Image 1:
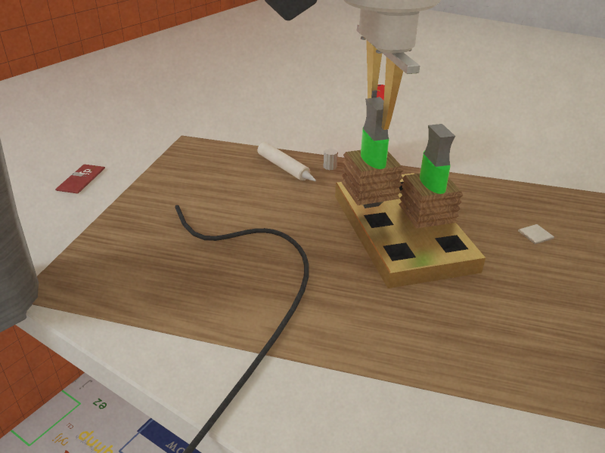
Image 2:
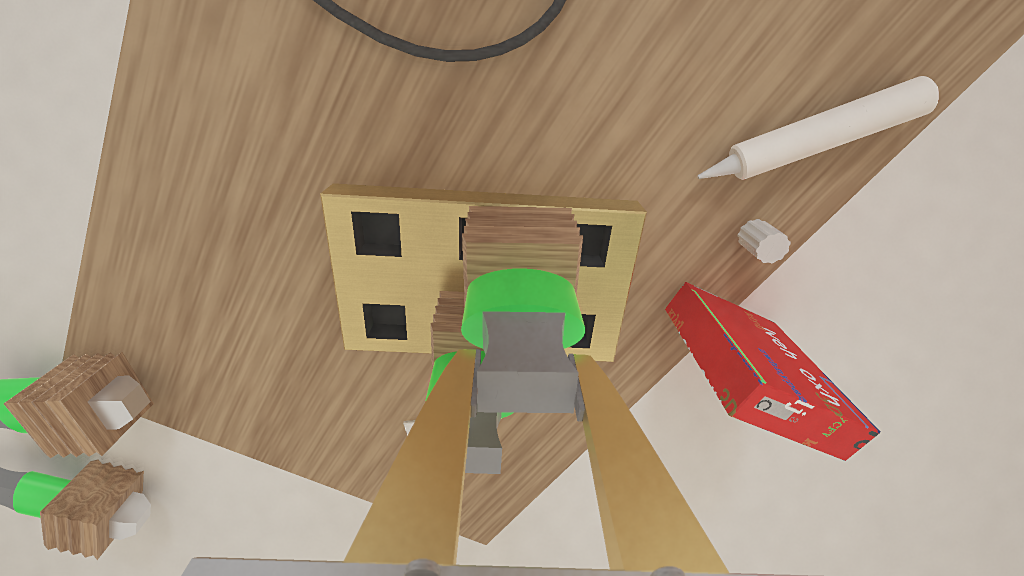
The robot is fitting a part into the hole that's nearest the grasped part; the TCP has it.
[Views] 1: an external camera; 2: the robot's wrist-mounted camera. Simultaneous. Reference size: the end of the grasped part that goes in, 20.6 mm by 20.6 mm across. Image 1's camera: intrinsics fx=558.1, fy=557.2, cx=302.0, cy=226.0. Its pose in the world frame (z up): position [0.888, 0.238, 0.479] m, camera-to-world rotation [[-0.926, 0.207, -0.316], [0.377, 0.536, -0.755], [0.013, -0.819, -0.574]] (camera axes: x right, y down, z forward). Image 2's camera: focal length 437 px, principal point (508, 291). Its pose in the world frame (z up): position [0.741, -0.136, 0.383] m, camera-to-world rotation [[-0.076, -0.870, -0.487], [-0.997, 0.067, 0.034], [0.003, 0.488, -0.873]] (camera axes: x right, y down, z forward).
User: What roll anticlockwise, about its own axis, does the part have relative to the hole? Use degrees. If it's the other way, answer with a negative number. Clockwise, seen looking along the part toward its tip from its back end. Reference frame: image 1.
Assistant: 2.3
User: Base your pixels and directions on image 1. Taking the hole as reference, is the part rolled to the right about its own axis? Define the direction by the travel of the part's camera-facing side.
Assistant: Yes
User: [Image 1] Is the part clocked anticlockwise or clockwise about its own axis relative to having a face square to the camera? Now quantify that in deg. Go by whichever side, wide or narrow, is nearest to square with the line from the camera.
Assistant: 25.3 degrees anticlockwise
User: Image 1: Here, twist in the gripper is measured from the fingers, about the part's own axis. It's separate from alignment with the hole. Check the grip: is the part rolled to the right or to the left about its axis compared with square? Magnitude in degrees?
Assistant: 2.3 degrees right
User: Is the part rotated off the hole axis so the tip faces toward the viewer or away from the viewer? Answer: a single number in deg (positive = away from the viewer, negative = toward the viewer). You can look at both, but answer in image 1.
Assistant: 0.0
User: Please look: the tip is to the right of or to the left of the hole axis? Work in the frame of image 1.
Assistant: Left
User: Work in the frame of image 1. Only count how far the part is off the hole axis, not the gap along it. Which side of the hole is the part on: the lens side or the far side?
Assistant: the far side
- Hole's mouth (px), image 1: (378, 220)
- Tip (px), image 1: (368, 203)
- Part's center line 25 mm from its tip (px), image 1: (371, 179)
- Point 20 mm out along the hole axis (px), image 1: (380, 201)
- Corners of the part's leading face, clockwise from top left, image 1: (359, 200), (372, 198), (378, 206), (364, 208)
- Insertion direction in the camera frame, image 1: [-0.01, 0.82, 0.57]
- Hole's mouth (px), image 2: (482, 240)
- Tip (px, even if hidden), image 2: (518, 240)
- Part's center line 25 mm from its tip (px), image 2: (519, 265)
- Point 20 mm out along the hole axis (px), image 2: (479, 258)
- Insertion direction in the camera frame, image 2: [0.00, -0.49, 0.87]
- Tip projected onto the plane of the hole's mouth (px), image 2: (517, 233)
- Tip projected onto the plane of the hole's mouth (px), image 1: (368, 211)
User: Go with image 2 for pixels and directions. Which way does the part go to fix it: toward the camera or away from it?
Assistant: Away from the camera, 4 mm.
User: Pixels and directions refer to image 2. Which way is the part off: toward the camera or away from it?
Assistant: Toward the camera, 4 mm.
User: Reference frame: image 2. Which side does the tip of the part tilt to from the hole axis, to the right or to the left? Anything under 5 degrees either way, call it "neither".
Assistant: neither
